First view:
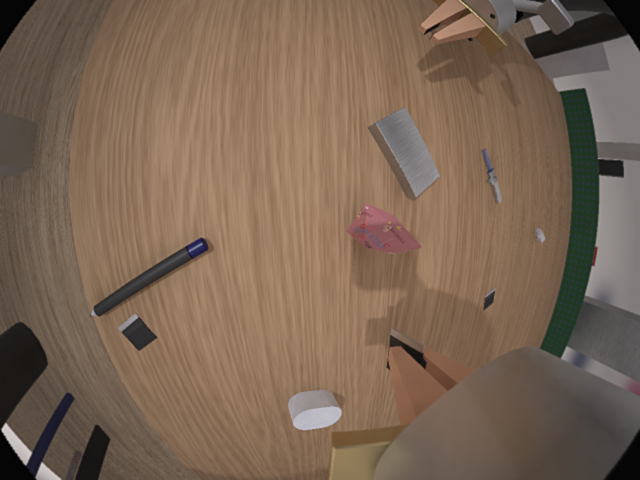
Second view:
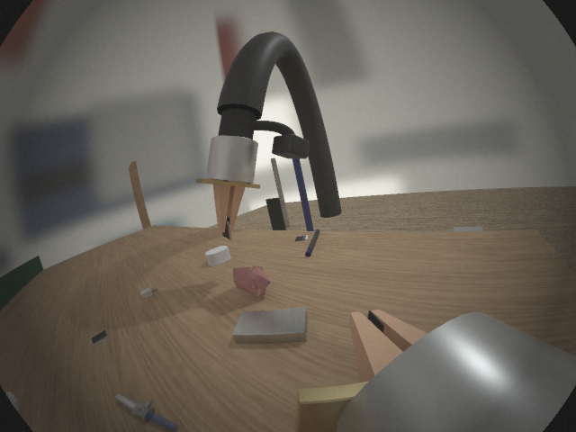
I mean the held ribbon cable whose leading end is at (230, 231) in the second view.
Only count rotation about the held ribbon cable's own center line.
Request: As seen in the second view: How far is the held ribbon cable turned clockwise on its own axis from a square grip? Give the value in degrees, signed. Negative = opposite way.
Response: -17

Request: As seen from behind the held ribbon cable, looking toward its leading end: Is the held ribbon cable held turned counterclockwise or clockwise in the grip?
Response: Clockwise
